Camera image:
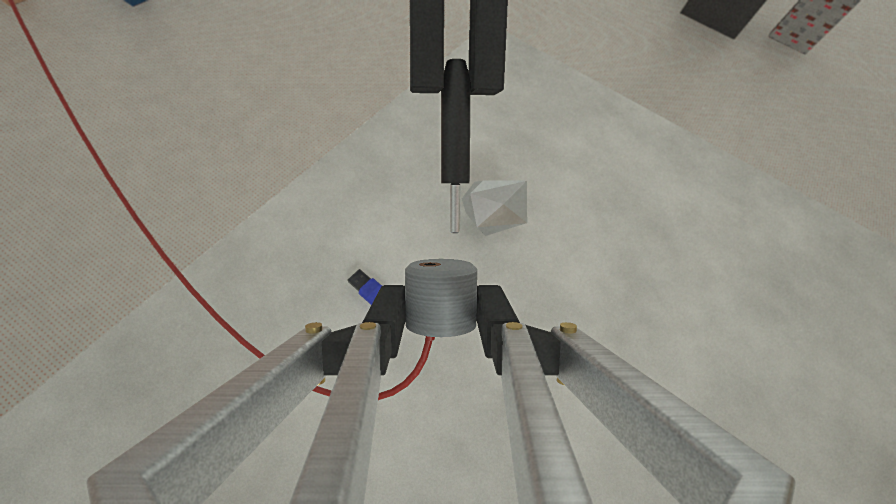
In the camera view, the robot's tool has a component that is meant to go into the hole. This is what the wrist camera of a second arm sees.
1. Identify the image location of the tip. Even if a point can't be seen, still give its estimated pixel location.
(455, 232)
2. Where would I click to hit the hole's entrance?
(429, 264)
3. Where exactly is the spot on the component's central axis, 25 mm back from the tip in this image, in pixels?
(455, 163)
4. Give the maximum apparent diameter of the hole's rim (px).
12 px
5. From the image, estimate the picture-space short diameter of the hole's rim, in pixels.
2 px
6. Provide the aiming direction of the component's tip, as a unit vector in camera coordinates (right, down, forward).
[0.00, 0.99, 0.16]
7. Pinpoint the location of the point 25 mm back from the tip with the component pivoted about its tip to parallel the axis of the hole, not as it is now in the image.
(455, 163)
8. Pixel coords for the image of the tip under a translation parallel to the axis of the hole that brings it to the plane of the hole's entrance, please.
(454, 263)
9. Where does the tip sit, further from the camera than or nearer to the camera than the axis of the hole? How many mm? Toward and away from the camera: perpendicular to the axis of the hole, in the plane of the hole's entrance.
Further, 1.2 mm
